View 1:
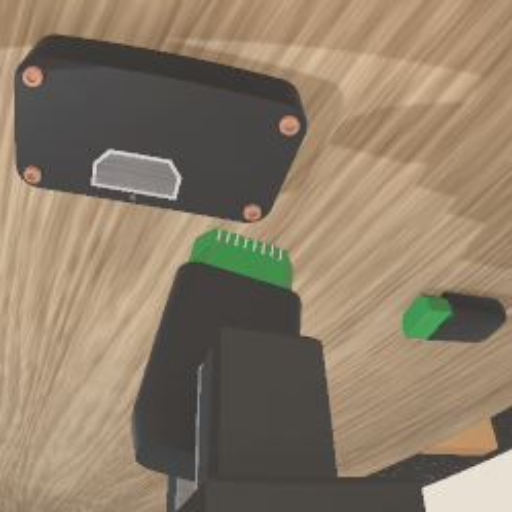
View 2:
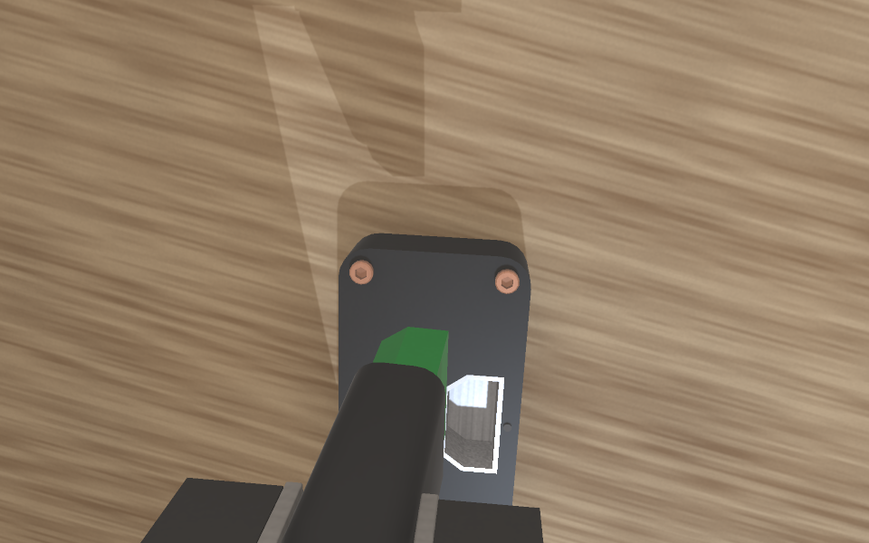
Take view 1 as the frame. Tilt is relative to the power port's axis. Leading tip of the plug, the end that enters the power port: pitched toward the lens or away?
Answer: Away

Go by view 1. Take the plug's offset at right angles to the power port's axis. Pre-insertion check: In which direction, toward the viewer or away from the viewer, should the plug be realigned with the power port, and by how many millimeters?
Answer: Away from the viewer, 6.6 mm

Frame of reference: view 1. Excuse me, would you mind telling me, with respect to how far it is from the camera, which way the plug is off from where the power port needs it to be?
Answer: Too near the camera

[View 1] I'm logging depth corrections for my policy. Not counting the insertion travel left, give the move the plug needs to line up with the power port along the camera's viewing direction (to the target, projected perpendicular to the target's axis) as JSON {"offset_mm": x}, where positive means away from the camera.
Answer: {"offset_mm": 6.6}

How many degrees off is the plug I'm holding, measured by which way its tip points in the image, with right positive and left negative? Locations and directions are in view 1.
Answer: 10.4°

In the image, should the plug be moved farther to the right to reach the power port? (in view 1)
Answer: No

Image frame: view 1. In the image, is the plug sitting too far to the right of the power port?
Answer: Yes
